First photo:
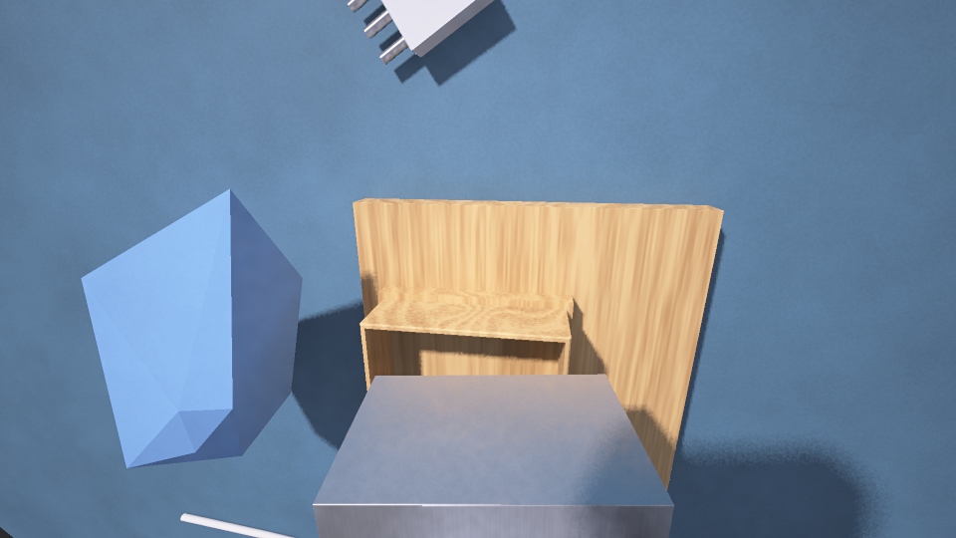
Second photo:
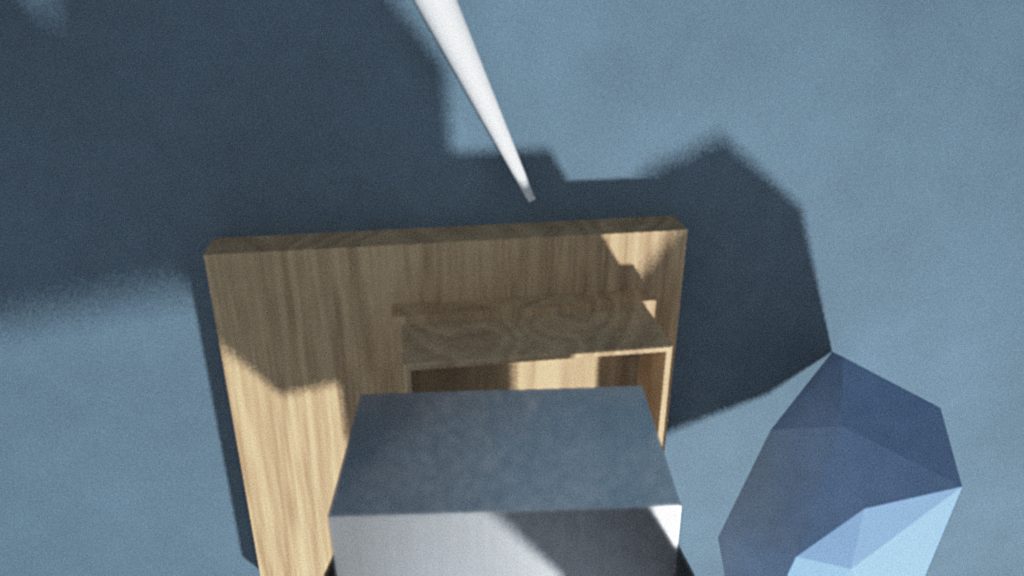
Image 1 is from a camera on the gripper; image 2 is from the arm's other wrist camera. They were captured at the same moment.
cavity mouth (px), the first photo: [462, 419]
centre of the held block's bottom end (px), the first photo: [490, 466]
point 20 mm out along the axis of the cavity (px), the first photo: [447, 476]
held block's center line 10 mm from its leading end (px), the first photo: [491, 500]
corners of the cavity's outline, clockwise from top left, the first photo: [364, 328], [565, 342], [552, 503], [380, 481]
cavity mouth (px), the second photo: [539, 466]
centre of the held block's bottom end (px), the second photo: [504, 500]
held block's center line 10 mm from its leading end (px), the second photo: [505, 534]
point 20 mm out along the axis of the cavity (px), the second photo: [557, 527]
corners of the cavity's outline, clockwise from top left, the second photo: [410, 370], [666, 351], [647, 546], [422, 571]
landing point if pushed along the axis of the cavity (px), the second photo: [496, 461]
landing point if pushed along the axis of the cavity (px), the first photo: [495, 430]
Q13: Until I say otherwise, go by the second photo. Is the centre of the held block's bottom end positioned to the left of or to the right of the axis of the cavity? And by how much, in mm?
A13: 9.0 mm left
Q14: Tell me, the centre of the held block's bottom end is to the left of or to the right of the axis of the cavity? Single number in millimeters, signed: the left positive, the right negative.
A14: 9.0
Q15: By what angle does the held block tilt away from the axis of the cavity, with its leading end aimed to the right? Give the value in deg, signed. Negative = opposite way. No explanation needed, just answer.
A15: 7
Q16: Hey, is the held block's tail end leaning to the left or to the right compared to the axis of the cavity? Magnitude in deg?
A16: 7° left
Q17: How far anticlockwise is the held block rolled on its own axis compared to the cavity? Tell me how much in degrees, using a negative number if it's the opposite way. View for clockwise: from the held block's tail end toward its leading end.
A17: 1
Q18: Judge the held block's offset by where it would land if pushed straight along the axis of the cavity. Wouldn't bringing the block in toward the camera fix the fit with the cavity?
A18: No
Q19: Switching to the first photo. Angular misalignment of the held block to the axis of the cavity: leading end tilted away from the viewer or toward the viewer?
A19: away
